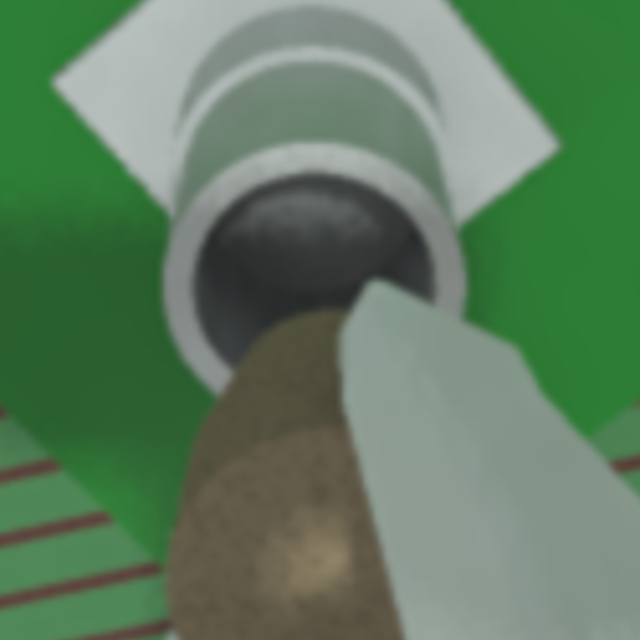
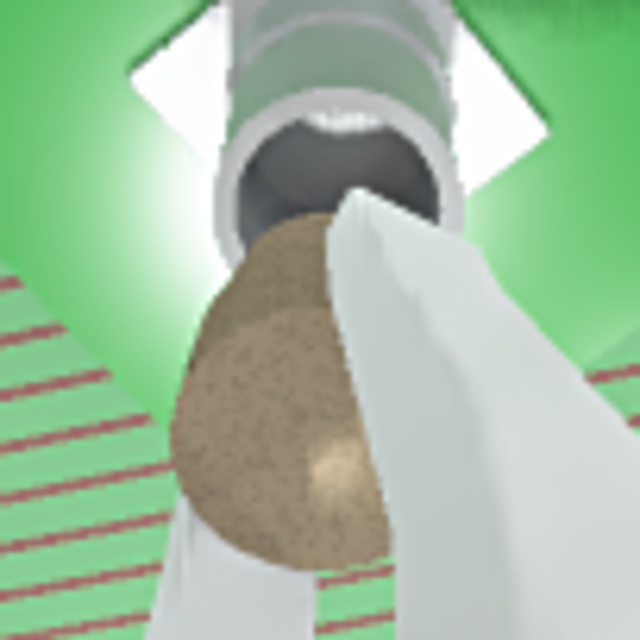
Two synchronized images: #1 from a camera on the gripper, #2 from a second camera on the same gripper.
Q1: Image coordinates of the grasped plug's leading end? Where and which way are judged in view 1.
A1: [333, 407]
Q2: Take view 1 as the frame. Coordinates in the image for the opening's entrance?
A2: [314, 290]
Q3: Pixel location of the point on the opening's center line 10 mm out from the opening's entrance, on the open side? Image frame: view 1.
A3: [315, 317]
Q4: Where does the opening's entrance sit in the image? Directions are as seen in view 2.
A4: [337, 210]
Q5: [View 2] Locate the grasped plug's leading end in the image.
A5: [323, 297]
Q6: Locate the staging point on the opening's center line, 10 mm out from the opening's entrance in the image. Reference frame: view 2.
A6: [337, 233]
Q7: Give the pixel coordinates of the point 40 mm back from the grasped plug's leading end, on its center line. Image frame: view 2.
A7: [319, 436]
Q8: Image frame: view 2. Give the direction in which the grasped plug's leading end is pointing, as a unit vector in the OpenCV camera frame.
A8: [0.00, -0.43, 0.90]
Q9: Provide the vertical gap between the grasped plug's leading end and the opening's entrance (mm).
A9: 36.4 mm
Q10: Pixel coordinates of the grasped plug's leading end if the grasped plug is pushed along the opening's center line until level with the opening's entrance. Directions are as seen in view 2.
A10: [325, 205]
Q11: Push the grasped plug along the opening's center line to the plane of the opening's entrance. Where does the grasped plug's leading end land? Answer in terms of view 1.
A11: [328, 295]
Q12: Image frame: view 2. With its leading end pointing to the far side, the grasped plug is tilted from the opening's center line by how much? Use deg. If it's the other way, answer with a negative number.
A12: 0.0
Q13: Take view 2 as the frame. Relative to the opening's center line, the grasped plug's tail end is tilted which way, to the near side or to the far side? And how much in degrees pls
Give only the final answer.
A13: 0.0 degrees
